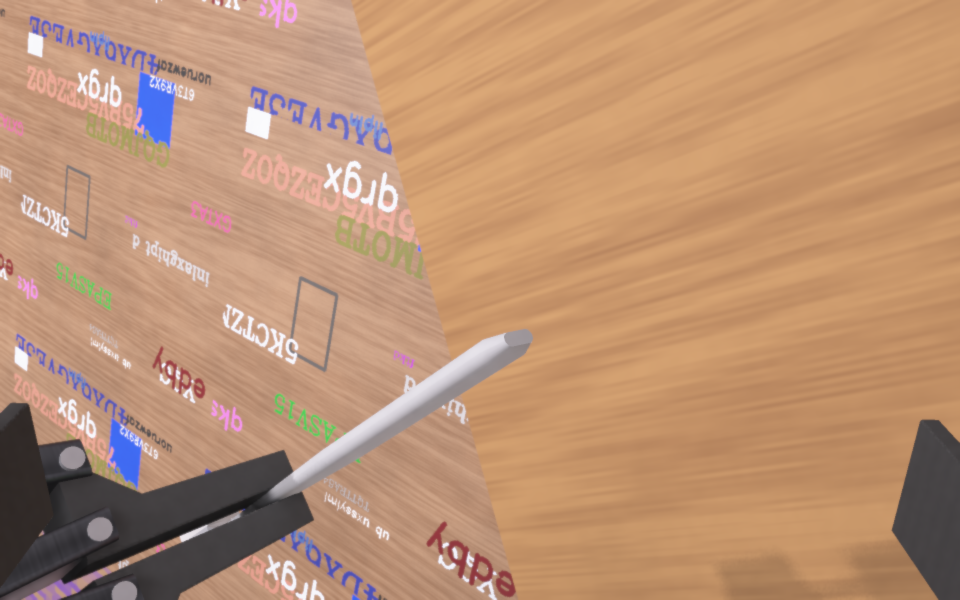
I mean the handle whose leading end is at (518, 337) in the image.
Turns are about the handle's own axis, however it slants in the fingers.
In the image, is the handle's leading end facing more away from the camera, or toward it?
toward
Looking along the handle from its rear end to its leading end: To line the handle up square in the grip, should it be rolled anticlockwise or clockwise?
clockwise
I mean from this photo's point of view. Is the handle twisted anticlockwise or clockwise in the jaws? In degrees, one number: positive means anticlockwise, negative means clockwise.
-5.7
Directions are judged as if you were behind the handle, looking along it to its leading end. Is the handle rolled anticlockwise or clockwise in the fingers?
anticlockwise
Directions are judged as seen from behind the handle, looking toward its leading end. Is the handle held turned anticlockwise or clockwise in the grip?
anticlockwise
